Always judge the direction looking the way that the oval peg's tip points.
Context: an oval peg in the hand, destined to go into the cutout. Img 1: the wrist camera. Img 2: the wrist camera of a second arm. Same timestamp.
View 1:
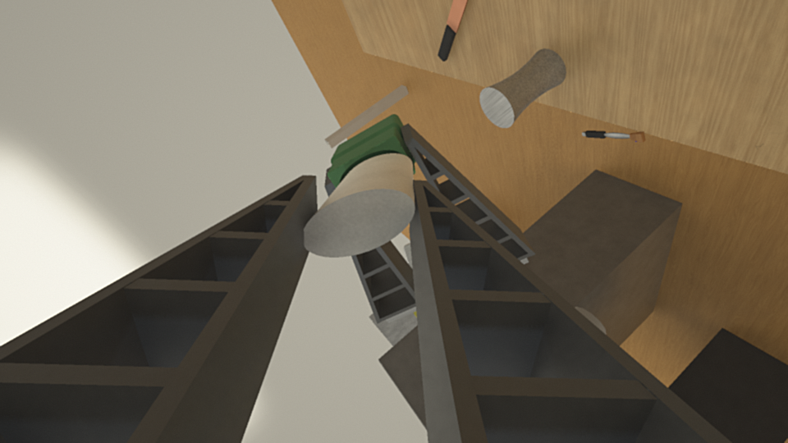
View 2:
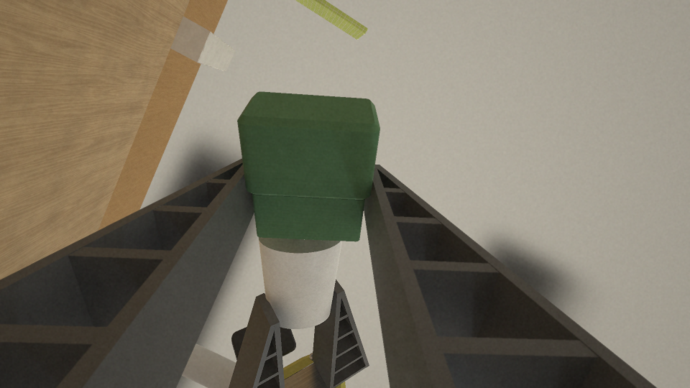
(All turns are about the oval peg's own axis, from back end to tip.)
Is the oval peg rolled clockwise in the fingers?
no
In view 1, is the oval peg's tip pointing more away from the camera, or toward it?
away
